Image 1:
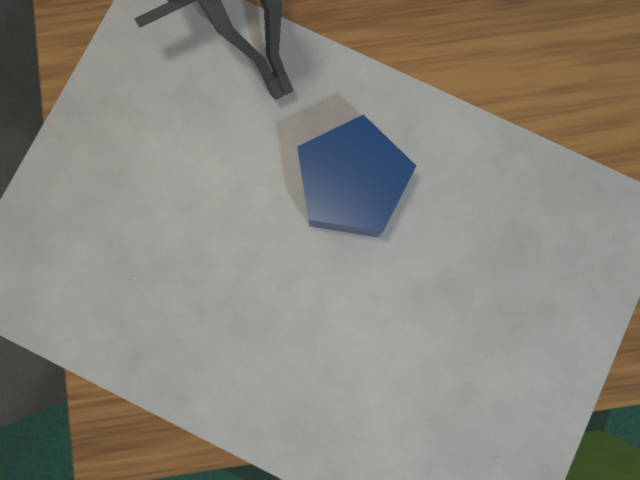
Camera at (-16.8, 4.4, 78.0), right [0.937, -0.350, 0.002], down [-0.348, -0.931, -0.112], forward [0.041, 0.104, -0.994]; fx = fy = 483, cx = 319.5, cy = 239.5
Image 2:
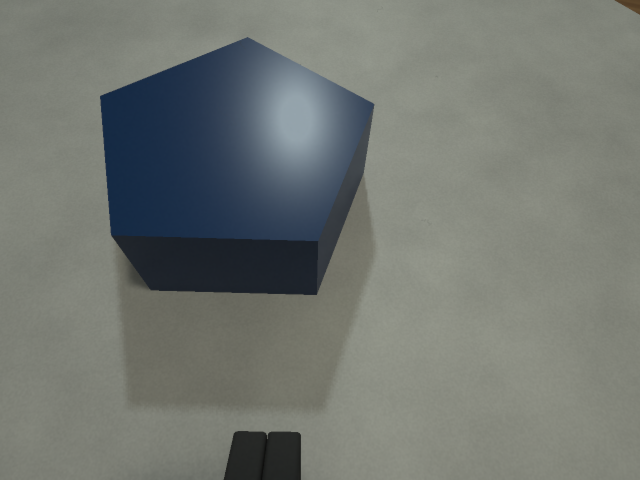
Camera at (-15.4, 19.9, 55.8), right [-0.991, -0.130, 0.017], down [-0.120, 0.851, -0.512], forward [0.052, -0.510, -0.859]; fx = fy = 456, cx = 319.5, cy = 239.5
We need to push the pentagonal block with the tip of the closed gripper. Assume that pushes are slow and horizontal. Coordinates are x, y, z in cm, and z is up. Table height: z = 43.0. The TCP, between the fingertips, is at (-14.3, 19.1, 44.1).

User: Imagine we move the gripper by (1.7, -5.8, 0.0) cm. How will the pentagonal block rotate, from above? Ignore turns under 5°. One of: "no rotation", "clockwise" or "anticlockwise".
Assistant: no rotation

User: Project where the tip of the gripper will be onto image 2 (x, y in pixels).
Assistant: (248, 242)

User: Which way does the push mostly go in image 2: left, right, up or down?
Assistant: up

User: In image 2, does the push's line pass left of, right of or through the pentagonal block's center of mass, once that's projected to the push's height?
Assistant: Through it

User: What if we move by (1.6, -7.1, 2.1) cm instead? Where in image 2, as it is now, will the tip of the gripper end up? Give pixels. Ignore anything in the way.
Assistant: (253, 162)

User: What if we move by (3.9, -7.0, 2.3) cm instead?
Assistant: (169, 152)
